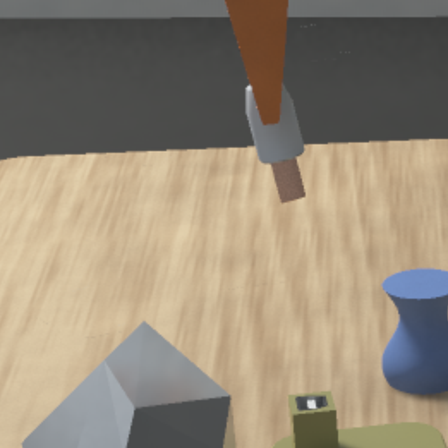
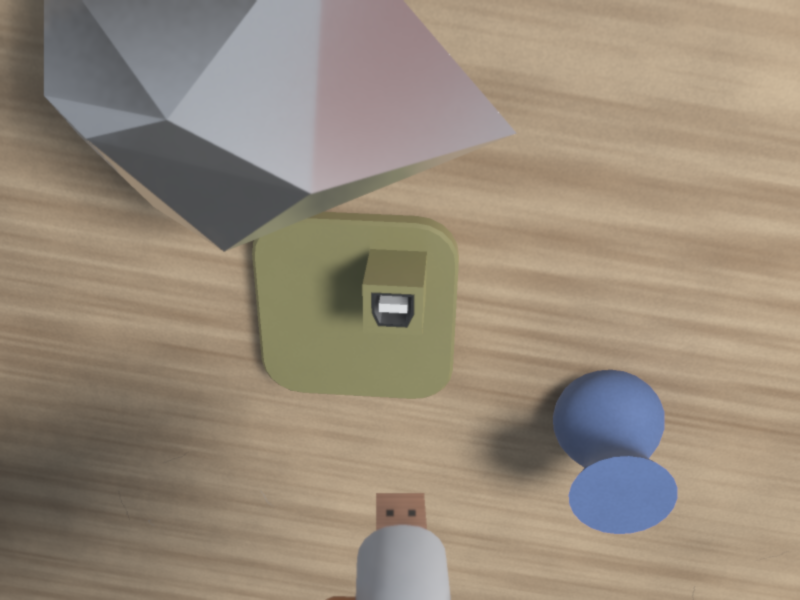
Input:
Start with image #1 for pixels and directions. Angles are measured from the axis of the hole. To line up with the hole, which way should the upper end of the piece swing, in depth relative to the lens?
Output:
Toward the lens
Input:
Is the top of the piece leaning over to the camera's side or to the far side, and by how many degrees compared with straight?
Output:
To the far side, 5 degrees.
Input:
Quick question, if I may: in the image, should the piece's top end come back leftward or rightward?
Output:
It should come back 10° rightward.
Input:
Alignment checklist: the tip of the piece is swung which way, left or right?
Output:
right
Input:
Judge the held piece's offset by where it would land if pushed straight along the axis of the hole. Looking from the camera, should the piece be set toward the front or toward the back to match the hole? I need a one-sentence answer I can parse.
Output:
It should be set toward the front.
